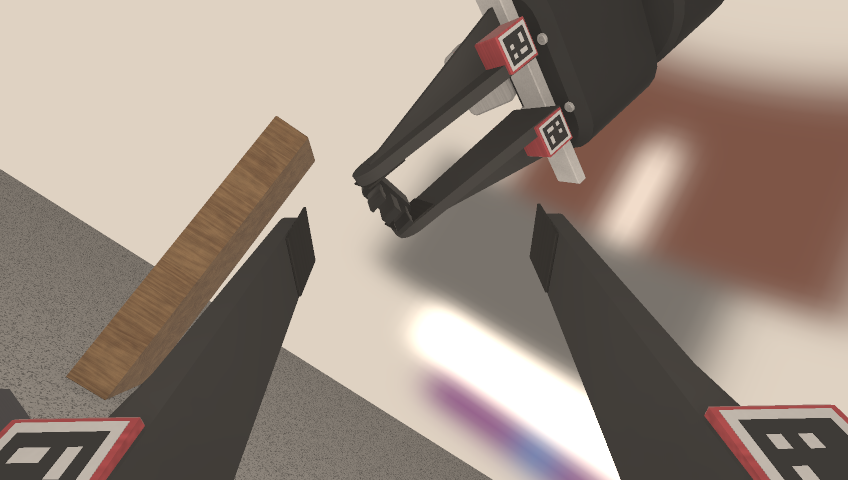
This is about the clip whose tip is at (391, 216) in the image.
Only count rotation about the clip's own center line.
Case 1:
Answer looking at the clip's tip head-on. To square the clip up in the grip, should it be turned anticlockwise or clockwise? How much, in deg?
clockwise, 13°
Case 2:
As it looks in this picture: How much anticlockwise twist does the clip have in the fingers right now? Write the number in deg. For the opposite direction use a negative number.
13
